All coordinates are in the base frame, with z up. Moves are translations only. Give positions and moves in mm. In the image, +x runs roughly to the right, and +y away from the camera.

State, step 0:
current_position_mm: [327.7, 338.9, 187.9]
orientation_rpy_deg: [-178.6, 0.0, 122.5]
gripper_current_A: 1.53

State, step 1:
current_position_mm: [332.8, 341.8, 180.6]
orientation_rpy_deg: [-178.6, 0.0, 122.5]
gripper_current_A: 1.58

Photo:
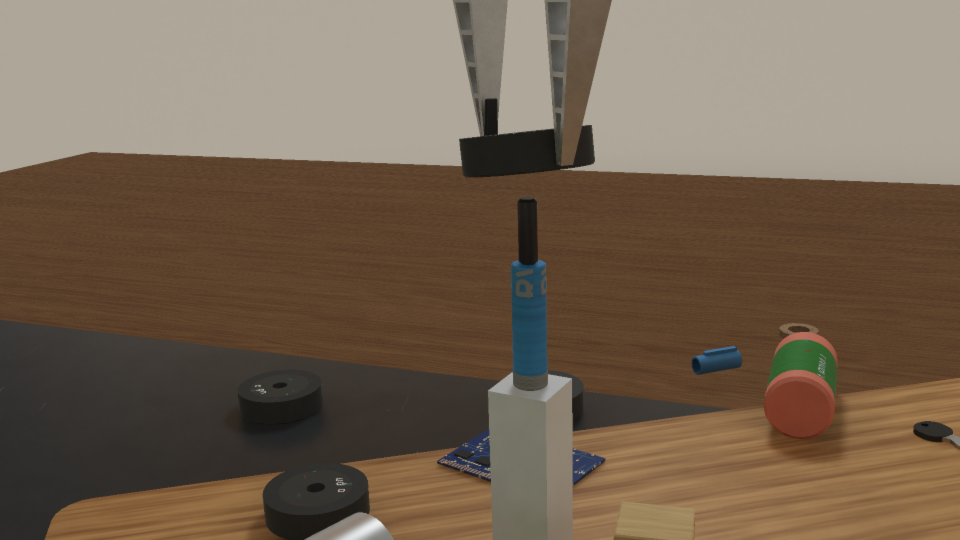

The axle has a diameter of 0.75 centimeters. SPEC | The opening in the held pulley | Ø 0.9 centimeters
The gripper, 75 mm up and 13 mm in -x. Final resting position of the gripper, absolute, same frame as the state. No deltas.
[319.8, 341.8, 255.6]
